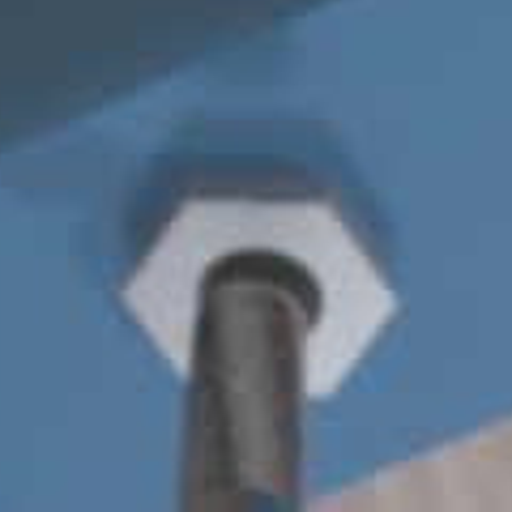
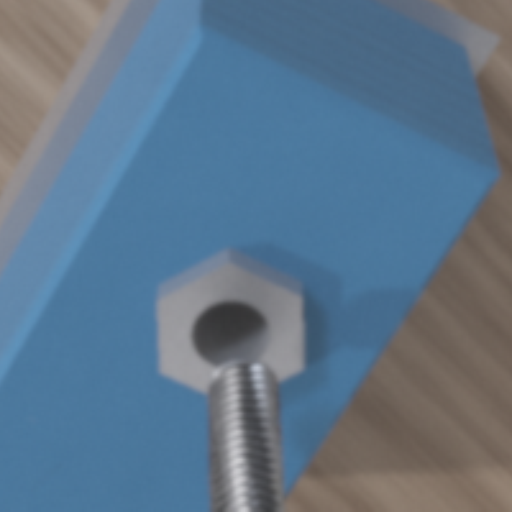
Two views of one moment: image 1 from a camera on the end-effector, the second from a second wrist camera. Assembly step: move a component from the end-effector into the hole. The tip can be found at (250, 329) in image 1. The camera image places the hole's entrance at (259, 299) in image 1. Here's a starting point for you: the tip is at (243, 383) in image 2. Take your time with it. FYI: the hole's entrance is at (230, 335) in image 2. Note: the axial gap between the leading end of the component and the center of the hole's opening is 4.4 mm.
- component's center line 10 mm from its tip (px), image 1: (243, 452)
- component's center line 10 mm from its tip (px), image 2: (246, 478)
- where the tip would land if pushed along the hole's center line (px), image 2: (243, 351)
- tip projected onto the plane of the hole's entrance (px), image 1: (256, 269)
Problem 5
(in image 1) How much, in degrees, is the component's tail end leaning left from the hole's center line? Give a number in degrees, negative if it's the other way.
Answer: -1.8
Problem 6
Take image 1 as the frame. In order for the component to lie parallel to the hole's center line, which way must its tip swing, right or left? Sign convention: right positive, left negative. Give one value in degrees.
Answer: 1.8
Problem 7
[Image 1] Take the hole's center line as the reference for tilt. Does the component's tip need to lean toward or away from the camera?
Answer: It needs to lean toward the camera.
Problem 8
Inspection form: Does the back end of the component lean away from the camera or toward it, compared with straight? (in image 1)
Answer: The back end leans 8.7° toward the camera.
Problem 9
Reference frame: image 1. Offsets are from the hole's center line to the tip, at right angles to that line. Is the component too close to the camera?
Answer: Yes.
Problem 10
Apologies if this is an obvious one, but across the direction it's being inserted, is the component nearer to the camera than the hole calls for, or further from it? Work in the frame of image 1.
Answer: nearer
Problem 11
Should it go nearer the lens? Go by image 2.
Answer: Yes
